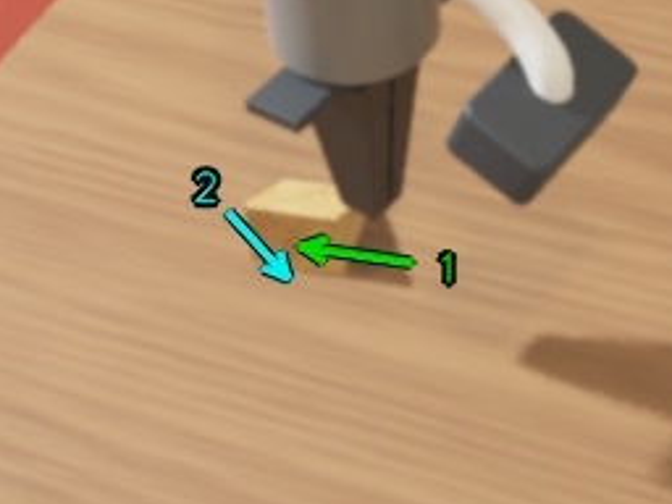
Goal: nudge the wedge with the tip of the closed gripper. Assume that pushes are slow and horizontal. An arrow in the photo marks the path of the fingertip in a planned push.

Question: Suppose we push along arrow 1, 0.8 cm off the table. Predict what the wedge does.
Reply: It slides, and turns clockwise by about 35° (seen from above).
